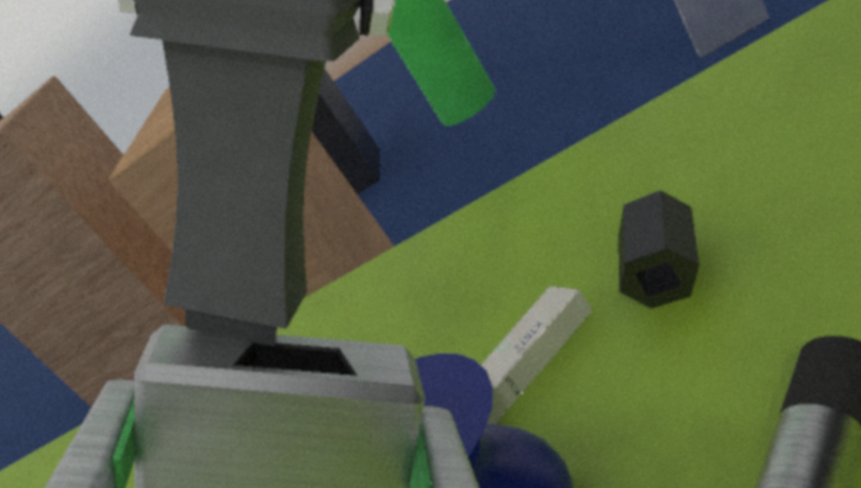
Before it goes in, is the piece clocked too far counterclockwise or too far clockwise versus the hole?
clockwise
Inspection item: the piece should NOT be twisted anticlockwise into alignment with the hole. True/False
False
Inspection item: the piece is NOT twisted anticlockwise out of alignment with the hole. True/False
True
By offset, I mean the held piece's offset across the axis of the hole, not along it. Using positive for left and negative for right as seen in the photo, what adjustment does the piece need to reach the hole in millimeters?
-11 mm
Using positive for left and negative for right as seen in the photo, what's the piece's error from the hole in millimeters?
+11 mm
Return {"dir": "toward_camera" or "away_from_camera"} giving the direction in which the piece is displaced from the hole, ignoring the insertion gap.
{"dir": "away_from_camera"}
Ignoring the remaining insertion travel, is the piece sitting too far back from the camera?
Yes.
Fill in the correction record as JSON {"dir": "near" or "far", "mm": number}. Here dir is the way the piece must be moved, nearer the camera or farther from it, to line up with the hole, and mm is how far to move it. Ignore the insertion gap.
{"dir": "near", "mm": 9}
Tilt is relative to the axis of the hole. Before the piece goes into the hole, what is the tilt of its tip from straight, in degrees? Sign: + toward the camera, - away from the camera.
-5.5°
